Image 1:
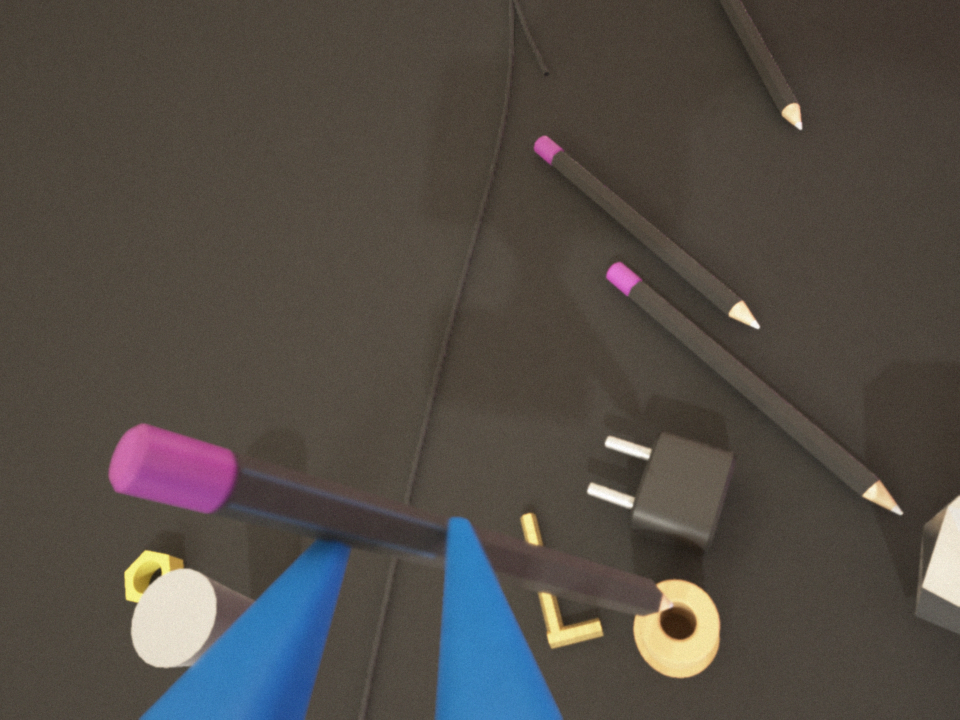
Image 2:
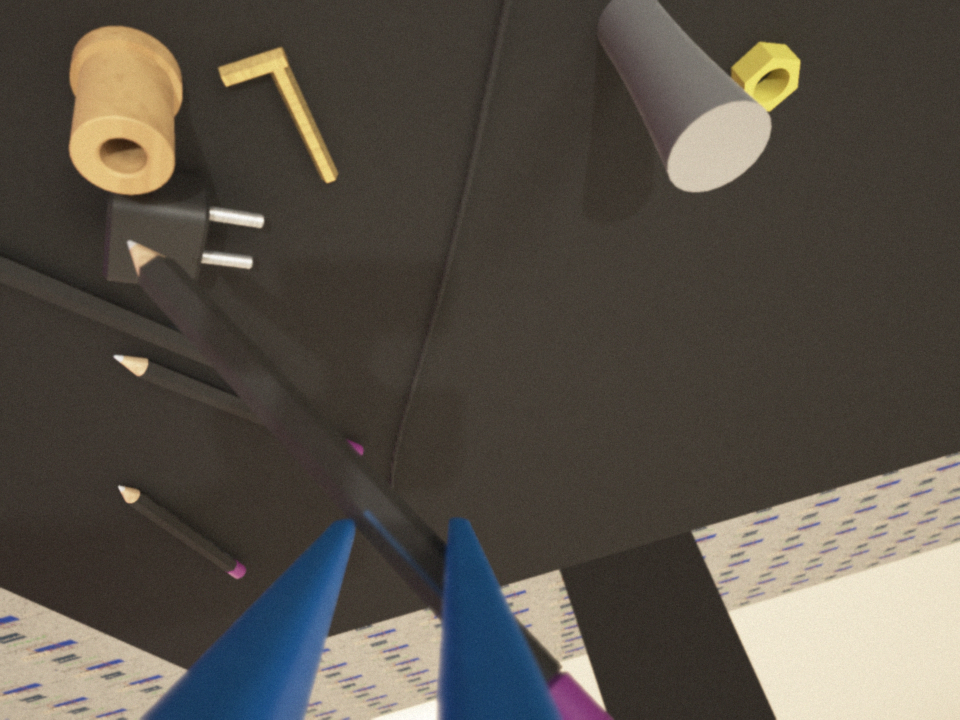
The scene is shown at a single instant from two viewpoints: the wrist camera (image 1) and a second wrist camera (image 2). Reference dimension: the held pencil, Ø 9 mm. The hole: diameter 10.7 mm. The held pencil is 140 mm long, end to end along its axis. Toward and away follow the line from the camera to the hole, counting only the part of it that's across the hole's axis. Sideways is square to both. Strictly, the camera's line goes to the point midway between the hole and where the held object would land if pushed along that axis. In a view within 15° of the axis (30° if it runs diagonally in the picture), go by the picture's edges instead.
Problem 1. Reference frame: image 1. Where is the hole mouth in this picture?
[678, 620]

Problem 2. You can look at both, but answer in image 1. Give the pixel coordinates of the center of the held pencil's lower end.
[671, 604]

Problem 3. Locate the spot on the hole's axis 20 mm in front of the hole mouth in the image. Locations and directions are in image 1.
[679, 611]

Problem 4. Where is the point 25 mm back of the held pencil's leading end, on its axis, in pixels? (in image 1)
[617, 590]

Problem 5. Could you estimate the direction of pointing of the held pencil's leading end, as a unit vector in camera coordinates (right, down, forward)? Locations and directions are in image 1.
[0.67, 0.36, 0.64]

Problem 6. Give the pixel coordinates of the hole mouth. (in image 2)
[123, 158]

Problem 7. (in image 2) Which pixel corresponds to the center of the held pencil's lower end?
[129, 242]

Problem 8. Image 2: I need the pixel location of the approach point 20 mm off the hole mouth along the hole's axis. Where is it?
[120, 212]

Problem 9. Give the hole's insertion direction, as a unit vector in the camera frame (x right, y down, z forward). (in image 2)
[-0.25, -0.79, 0.57]

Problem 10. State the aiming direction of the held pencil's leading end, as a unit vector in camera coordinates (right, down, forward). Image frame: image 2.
[-0.69, -0.61, 0.39]

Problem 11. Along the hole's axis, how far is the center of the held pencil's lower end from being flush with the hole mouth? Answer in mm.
30 mm

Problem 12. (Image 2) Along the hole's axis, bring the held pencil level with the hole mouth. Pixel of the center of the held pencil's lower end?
[133, 158]

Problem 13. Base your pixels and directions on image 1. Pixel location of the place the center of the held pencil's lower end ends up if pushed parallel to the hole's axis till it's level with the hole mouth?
[670, 619]

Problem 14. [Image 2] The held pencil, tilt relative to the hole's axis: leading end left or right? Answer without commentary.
left

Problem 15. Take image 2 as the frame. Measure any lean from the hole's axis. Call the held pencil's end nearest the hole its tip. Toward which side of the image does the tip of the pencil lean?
Left

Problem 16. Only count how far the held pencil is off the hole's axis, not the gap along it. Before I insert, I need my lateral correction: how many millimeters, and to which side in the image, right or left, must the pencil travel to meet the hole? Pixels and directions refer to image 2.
2 mm, left

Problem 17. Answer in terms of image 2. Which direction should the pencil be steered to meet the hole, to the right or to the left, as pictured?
It should be steered to the left.

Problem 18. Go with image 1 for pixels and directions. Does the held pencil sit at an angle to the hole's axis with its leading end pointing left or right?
right

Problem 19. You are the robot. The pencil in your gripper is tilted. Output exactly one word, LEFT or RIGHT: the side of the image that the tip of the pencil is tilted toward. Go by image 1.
RIGHT
